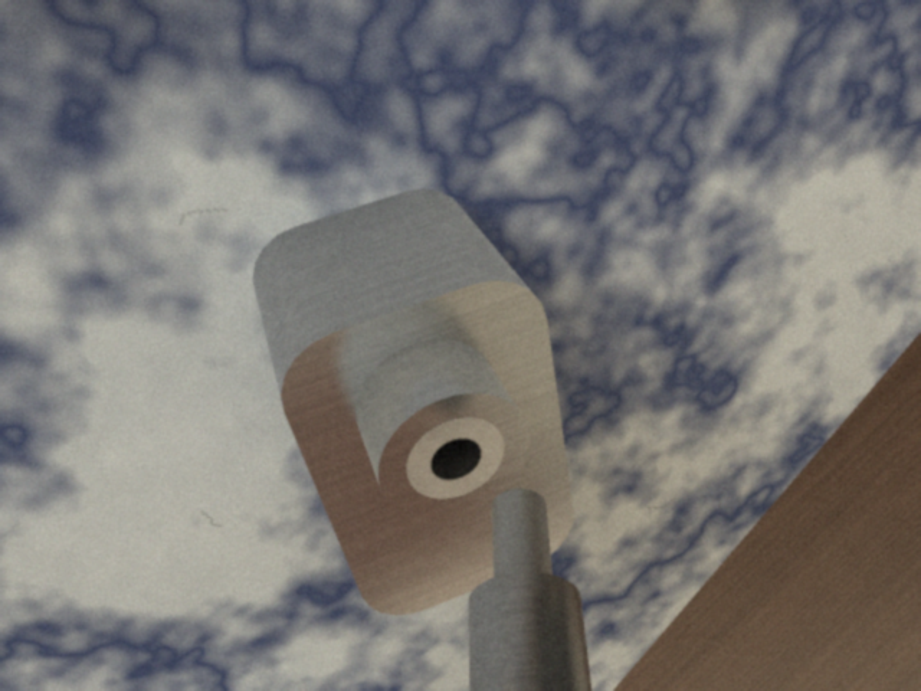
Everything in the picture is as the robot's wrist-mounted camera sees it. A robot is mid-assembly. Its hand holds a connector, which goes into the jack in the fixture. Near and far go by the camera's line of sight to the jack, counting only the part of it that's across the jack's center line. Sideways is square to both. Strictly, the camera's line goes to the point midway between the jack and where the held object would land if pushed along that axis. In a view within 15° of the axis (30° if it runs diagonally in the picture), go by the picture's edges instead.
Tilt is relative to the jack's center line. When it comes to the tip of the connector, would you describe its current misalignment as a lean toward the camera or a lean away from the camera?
Toward
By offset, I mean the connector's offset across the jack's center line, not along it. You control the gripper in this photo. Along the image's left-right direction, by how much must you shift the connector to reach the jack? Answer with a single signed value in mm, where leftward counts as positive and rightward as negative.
+3.8 mm
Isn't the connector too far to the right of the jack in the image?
Yes
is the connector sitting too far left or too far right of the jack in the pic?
too far right
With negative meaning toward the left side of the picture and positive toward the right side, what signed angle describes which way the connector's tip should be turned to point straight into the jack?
-21°
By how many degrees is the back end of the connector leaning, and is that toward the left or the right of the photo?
21°, toward the left.
